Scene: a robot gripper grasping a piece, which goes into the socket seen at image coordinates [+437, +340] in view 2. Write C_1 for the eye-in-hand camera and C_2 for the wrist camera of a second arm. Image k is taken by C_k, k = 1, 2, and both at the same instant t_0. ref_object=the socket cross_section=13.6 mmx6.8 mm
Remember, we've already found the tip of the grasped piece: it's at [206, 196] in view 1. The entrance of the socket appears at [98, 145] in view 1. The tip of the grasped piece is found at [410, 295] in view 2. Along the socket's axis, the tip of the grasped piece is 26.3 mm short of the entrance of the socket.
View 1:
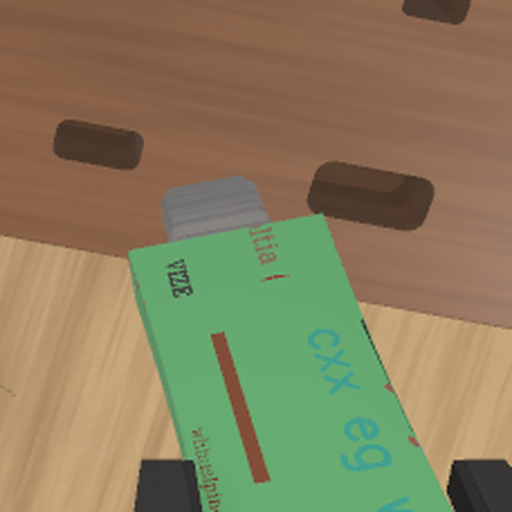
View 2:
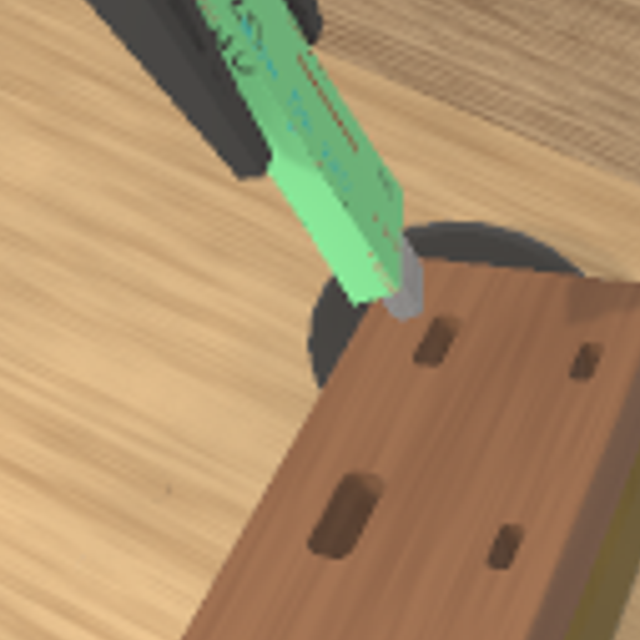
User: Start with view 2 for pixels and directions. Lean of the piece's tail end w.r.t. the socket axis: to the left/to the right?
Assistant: left
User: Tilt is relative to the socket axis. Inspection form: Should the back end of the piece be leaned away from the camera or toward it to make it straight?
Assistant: The back end should be leaned 2° away from the camera.
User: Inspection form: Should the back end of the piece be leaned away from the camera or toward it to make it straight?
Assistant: The back end should be leaned 2° away from the camera.
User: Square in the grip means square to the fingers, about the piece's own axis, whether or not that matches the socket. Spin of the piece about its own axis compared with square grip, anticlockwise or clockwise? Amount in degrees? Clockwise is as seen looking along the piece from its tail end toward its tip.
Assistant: anticlockwise, 10°
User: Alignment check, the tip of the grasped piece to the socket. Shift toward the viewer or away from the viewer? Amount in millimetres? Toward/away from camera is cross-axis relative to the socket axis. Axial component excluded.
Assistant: away, 14.2 mm
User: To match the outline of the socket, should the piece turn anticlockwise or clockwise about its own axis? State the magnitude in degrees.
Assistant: clockwise, 22°
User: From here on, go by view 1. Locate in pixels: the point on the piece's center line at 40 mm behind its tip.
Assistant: [283, 419]
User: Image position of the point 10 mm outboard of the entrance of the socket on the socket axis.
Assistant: [99, 173]
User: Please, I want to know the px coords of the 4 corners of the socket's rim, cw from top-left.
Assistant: [59, 116], [146, 133], [136, 172], [50, 156]
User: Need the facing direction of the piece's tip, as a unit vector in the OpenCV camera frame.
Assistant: [-0.07, -0.51, 0.86]
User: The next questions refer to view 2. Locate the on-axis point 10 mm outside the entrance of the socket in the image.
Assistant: [424, 305]
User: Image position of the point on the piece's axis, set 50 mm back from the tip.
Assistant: [274, 85]
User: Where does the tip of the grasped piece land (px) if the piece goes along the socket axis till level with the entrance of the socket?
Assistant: [446, 392]
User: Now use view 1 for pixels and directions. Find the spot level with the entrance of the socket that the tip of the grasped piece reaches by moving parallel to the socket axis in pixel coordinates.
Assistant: [188, 117]
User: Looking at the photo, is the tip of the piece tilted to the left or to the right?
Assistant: To the left.
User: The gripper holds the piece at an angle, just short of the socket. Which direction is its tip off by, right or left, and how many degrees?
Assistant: Left, 4 degrees
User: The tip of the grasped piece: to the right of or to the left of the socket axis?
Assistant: right
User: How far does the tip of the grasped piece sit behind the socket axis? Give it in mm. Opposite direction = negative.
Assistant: -2.5
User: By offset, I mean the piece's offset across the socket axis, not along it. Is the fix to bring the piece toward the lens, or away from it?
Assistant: Away from the lens, 2.5 mm.
